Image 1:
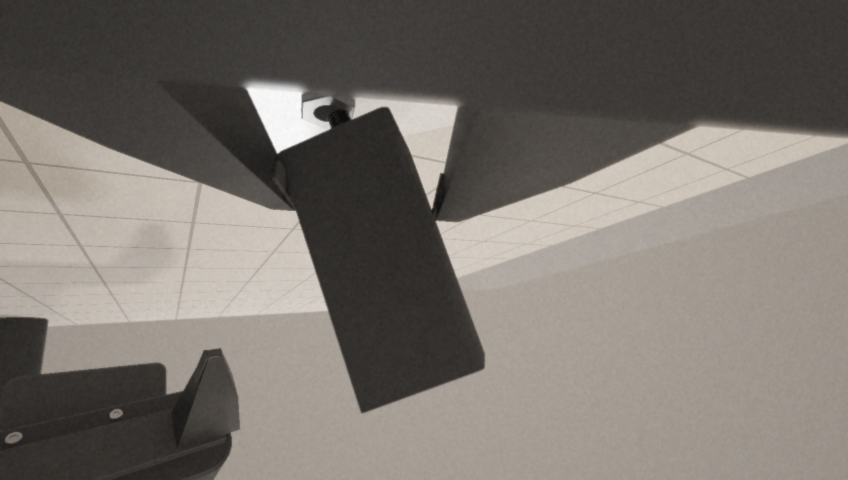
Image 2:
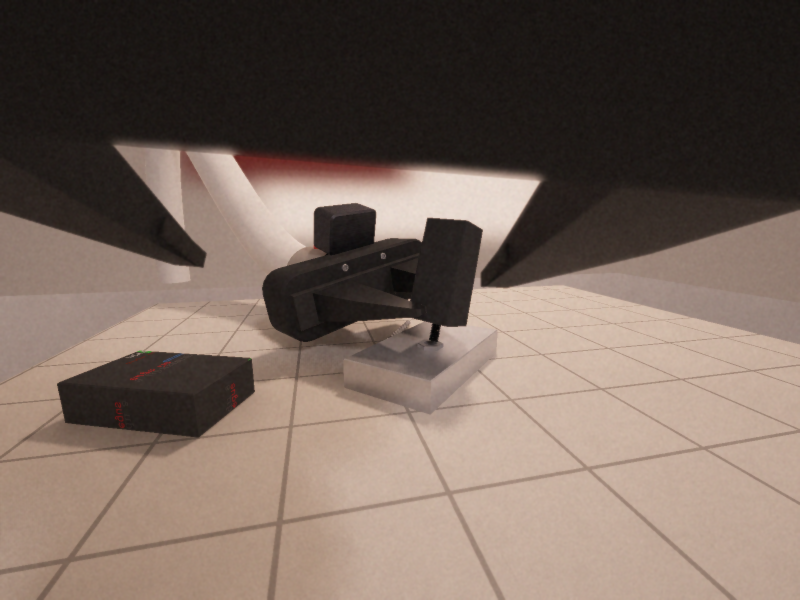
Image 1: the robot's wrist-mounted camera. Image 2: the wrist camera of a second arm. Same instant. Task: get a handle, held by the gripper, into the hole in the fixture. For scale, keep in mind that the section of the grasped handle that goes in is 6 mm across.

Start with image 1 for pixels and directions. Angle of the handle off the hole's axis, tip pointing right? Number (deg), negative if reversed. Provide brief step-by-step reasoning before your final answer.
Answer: Tip at (338, 115)
50 mm back along its center line: (401, 296)
If it were straight, that would be at (351, 307)
The difference has a component of 50.3 px right
At about 4.39 px/mm, that's 50.3 / 4.39 = 11.5 mm
Its tail end leans asin(11.5 / 50) = 13° that way, so its tip points left
Answer: -13
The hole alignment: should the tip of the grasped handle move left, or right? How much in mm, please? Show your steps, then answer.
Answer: Tip at (338, 115), hole at (328, 113)
Gap along the axis ≈ 0.8 mm
Pushed straight in, it lands at (338, 113)
Its miss has a component of 10.1 px right
Scale that way ≈ 3.92 px/mm
Offset = 10.1 / 3.92 = 2.6 mm
Answer: 2.6 mm left
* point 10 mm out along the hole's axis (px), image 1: (330, 147)
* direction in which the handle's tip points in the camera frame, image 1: [-0.34, -0.91, 0.22]
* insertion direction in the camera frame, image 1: [-0.12, -0.96, 0.27]
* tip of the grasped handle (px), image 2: (433, 340)
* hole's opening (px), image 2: (430, 342)
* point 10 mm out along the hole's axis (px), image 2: (430, 326)
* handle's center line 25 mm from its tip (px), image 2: (441, 299)
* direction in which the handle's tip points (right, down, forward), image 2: [-0.18, 0.98, 0.06]
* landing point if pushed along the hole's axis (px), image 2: (433, 341)
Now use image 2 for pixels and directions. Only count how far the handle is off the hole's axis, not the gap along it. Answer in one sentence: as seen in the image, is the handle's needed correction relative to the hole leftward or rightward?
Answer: Its needed correction is leftward.
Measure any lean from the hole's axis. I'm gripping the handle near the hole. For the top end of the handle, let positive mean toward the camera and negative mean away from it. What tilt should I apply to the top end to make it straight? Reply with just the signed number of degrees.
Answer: 9
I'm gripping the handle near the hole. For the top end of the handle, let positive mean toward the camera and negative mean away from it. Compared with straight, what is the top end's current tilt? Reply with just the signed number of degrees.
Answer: -9
